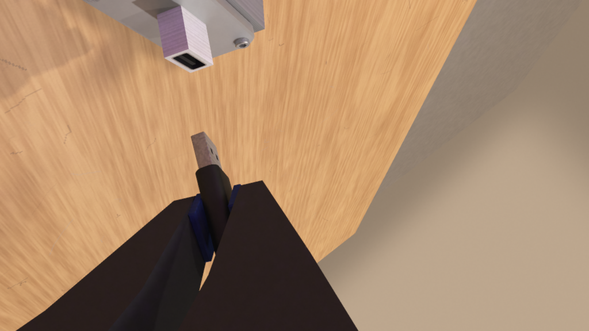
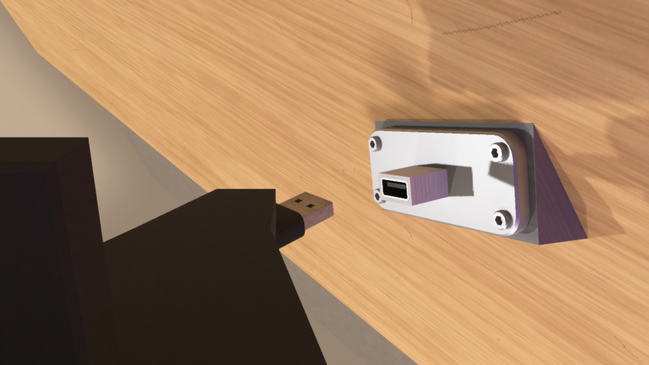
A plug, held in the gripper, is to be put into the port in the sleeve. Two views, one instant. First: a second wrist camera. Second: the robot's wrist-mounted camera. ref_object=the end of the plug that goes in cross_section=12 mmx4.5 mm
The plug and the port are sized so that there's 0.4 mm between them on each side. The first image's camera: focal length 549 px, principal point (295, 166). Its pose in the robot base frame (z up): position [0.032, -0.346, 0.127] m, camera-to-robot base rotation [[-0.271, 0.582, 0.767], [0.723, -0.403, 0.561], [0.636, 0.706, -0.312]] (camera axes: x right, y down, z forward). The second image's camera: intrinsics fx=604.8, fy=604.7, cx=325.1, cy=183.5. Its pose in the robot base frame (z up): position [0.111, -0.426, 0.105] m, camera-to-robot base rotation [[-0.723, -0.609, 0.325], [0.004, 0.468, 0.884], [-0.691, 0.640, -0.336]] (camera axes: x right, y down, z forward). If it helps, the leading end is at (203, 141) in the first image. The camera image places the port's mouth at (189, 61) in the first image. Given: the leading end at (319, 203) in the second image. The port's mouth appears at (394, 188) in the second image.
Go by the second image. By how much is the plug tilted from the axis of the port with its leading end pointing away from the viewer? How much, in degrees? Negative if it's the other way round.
8
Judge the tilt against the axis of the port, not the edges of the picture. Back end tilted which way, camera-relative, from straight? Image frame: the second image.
Toward the camera.
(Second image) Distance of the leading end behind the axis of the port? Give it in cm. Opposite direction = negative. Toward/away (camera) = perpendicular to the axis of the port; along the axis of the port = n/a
0.07
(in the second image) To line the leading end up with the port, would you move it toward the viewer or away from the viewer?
Toward
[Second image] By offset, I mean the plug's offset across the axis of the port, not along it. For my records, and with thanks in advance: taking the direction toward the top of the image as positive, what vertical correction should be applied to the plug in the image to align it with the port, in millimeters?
-0.8 mm
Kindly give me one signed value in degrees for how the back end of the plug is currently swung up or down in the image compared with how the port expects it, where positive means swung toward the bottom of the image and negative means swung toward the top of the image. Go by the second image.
+11°
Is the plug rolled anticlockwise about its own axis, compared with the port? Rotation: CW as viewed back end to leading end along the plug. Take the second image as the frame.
No
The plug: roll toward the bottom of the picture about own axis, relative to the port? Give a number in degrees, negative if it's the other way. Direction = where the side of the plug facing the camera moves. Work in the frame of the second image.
12
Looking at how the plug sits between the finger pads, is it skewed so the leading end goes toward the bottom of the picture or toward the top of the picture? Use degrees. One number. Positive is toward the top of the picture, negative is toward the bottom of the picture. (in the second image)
7
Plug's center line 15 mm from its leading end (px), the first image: (214, 183)
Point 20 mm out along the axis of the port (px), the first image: (200, 120)
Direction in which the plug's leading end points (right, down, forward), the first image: [-0.29, -0.87, 0.40]
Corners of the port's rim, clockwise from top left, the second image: (381, 178), (406, 182), (407, 199), (383, 194)
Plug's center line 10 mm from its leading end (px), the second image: (293, 215)
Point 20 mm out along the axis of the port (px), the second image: (340, 201)
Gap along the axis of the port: 2.67 cm
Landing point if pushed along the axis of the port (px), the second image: (392, 186)
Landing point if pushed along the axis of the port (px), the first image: (189, 62)
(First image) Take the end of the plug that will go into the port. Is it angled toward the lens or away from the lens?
Away from the lens
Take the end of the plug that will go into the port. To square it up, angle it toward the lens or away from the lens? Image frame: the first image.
Toward the lens
